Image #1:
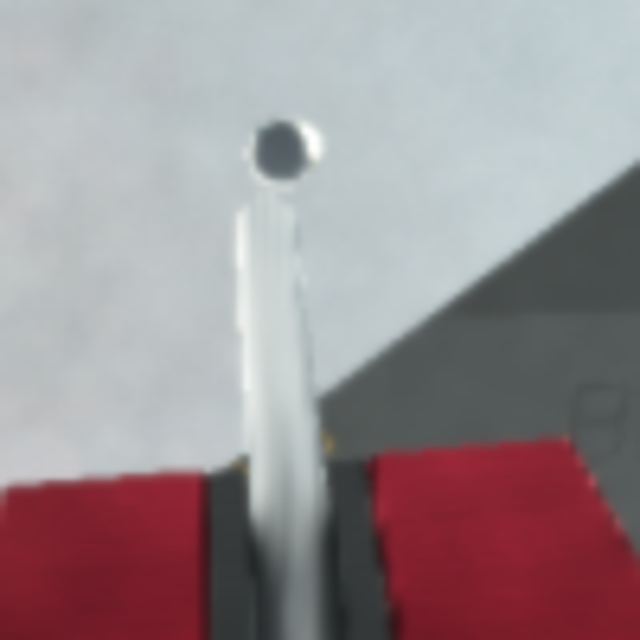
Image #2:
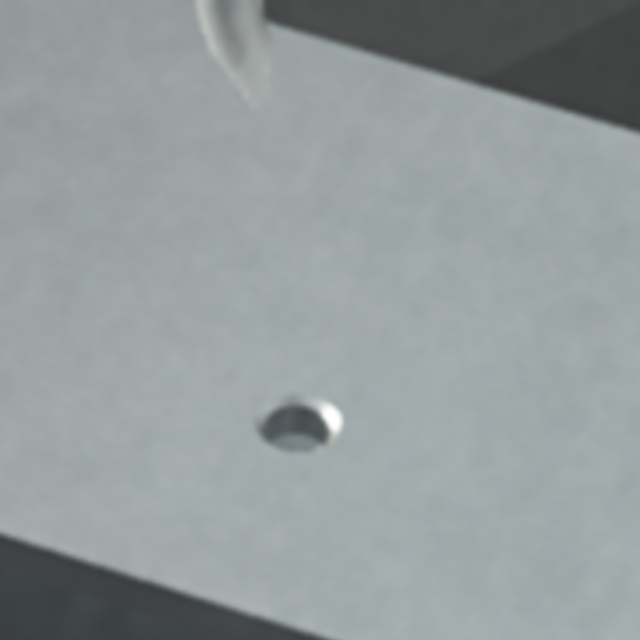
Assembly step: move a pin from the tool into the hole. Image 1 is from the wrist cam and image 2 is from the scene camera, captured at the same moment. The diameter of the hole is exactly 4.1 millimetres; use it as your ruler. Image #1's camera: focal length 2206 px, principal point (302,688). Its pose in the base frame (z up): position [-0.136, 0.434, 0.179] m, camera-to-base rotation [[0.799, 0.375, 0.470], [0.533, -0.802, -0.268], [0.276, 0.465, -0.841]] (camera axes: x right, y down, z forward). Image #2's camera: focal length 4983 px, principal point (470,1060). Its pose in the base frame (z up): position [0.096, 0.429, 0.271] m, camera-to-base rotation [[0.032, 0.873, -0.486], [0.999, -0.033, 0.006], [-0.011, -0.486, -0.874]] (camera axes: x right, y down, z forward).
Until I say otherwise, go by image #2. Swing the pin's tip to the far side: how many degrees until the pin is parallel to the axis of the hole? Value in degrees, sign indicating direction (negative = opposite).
-1
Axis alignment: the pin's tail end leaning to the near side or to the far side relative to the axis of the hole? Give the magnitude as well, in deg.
1 degree to the near side
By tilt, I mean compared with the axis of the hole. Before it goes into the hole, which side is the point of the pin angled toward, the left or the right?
It's angled toward the right.
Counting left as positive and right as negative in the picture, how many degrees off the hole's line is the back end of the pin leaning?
14°
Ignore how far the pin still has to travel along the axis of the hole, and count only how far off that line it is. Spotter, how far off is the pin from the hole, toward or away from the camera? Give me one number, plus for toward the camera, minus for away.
-3.7 mm
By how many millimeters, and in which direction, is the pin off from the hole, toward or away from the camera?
3.7 mm away from the camera
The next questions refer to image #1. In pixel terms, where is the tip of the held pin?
(263,195)
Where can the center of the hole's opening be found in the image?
(283,153)
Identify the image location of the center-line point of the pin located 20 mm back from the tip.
(274,325)
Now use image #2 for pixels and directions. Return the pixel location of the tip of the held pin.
(260,110)
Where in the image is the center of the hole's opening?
(297,423)
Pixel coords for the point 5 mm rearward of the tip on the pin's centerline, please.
(240,41)
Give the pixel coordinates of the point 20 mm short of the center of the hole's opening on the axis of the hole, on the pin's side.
(308,161)
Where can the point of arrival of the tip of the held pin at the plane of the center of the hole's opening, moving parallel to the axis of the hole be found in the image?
(251,378)
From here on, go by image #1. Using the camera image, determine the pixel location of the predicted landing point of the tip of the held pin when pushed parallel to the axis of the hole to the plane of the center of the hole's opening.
(217,158)
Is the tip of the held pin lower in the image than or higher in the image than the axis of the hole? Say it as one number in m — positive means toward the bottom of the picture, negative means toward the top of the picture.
0.0003
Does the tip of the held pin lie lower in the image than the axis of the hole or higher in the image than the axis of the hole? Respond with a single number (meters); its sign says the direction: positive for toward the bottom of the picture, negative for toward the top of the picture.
0.0003
